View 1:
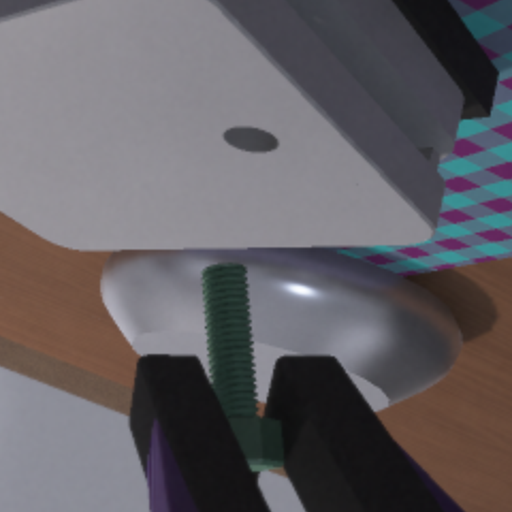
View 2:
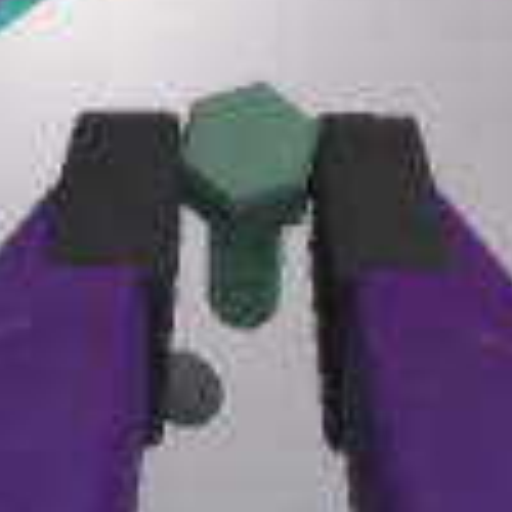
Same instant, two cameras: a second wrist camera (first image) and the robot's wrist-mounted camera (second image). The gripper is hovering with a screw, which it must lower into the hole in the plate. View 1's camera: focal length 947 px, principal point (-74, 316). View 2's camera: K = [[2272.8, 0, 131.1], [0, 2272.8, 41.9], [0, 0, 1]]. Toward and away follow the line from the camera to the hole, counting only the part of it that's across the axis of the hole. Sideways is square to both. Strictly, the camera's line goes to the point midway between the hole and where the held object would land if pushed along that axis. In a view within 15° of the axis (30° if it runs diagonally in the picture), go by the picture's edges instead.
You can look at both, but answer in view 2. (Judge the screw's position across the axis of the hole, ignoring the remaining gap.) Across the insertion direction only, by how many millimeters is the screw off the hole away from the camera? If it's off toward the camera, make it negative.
-1.3 mm

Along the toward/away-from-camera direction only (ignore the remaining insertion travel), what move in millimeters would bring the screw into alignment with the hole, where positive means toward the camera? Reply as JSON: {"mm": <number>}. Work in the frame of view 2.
{"mm": -1.3}

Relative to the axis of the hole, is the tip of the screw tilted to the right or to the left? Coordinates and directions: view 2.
right

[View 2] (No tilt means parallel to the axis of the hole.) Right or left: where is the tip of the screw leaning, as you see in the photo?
right

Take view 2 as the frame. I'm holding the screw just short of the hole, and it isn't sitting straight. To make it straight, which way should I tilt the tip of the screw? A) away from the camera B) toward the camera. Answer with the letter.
B

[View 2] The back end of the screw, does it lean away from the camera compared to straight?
No

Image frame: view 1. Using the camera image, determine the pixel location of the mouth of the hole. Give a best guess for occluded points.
(250, 139)

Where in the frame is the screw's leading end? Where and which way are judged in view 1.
(223, 269)

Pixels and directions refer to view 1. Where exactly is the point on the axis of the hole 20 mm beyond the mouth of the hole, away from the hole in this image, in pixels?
(215, 273)

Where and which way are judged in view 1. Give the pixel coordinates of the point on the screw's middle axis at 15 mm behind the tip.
(232, 380)

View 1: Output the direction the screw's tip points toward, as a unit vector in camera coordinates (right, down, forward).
[0.00, -0.96, 0.26]

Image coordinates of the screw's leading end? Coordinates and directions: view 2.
(244, 298)

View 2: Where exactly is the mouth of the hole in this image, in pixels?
(182, 388)

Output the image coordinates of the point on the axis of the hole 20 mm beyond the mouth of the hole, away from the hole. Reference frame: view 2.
(253, 283)

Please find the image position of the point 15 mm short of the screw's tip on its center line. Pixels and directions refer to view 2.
(246, 213)

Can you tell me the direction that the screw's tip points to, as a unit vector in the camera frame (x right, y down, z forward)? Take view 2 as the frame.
[0.03, 0.52, 0.85]

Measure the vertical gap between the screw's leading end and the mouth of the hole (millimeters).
19.5 mm

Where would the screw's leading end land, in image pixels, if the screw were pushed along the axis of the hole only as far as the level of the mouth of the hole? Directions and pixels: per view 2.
(175, 399)

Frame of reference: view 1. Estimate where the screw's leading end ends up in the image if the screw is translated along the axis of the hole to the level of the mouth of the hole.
(258, 137)

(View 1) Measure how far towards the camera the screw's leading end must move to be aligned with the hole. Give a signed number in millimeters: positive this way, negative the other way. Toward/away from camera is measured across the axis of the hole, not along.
-1.0

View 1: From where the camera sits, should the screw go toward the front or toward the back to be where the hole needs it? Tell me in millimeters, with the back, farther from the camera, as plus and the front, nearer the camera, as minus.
+1.0 mm
